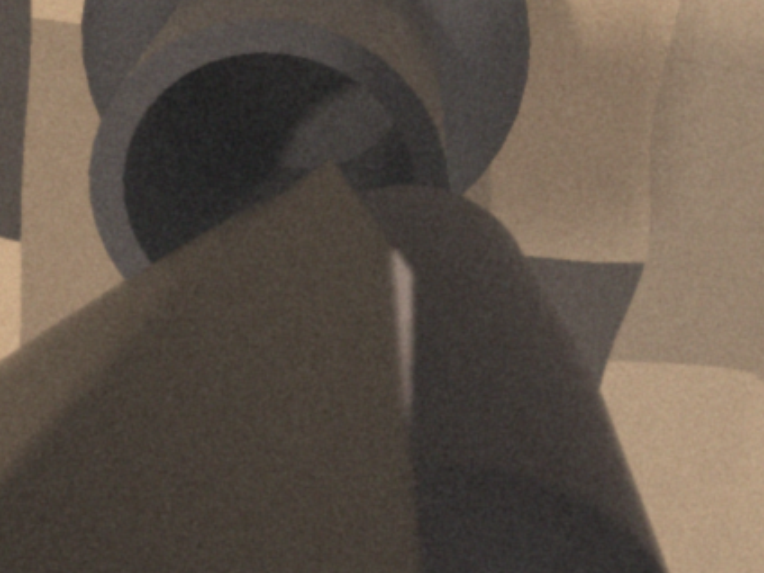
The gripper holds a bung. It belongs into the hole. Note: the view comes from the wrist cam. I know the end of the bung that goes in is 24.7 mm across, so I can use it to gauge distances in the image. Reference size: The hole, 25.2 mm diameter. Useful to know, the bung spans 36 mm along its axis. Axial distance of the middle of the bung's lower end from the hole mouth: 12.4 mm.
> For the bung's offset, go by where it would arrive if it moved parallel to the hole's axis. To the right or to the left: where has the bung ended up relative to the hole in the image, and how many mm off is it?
To the right, 12.0 mm
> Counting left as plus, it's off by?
-12.0 mm
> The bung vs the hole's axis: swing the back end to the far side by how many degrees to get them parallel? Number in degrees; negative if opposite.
-2
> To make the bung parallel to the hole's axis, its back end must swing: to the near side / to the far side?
Near side
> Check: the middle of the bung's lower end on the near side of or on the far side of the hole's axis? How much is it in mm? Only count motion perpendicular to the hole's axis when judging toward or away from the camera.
Far side, 2.2 mm
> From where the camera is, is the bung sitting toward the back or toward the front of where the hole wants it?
back
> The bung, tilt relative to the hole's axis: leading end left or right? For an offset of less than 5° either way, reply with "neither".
neither
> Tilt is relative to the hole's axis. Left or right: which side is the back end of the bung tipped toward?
Right
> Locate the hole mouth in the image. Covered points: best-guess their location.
(269, 192)
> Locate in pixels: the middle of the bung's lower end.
(405, 299)
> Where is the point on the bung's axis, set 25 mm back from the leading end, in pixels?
(417, 529)
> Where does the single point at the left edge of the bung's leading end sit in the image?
(279, 287)
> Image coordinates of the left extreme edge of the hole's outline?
(123, 175)
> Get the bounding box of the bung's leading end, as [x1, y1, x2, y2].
[278, 185, 531, 406]
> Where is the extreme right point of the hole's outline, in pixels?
(414, 208)
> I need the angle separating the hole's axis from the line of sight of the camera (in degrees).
24°
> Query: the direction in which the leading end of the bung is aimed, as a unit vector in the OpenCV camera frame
[-0.04, -0.34, 0.94]
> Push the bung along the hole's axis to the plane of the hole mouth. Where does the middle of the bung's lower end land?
(405, 230)
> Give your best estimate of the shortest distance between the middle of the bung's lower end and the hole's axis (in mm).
12.2 mm
